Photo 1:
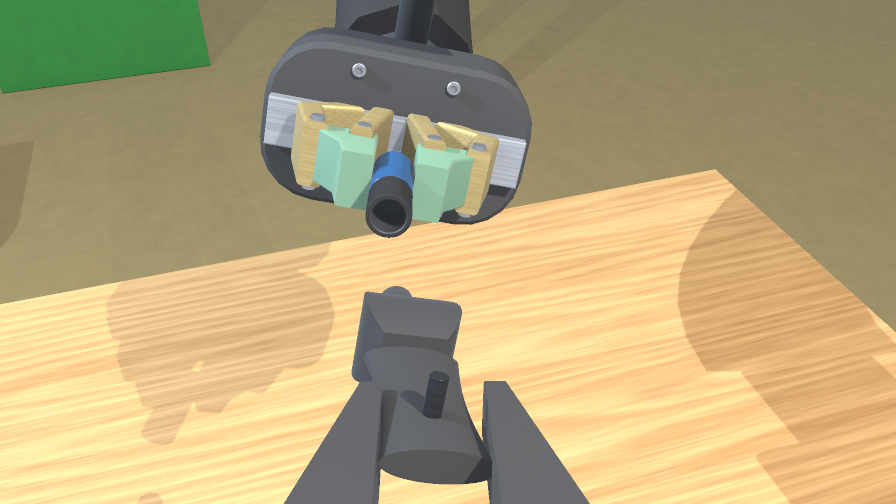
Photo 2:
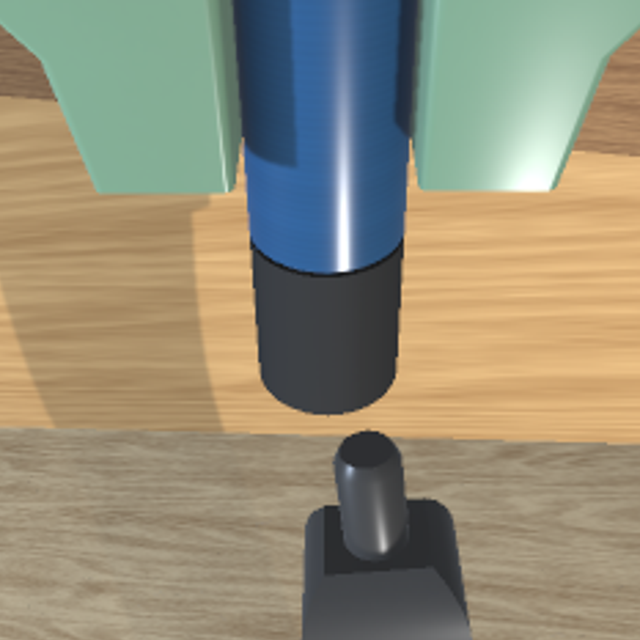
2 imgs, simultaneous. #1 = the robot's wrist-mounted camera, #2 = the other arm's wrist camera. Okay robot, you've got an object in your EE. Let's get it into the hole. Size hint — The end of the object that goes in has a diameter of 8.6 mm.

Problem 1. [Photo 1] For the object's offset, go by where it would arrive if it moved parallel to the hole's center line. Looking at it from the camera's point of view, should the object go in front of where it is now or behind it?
front
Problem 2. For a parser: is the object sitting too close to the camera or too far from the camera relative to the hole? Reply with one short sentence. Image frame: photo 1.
It is too far from the camera.
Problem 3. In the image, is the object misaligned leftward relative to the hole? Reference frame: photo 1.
No
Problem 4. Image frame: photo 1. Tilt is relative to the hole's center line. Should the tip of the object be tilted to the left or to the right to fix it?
The tip should be tilted to the right.
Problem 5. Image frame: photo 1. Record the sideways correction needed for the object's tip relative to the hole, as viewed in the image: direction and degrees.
Right, 6.7°
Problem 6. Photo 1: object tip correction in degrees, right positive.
6.7
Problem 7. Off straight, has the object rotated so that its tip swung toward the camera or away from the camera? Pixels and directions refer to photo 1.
Away from the camera
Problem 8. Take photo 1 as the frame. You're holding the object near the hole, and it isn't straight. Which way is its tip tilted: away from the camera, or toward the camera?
away
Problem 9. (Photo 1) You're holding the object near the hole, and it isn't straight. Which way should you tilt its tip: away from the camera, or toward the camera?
toward
